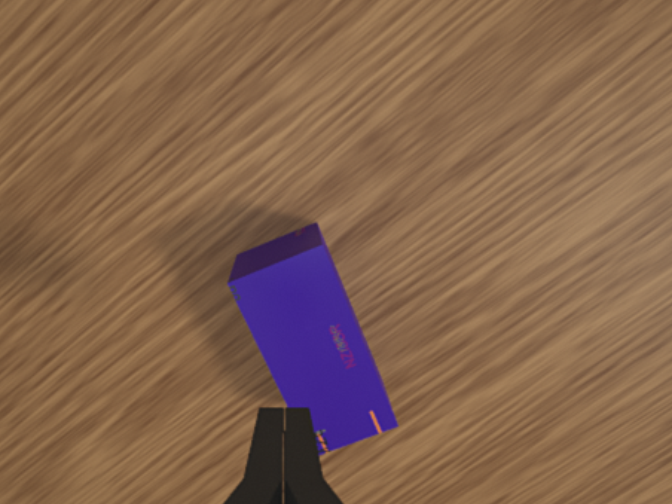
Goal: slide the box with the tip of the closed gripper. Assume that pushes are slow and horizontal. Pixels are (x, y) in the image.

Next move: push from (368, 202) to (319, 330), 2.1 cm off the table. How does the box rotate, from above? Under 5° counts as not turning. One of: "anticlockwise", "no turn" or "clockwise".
anticlockwise
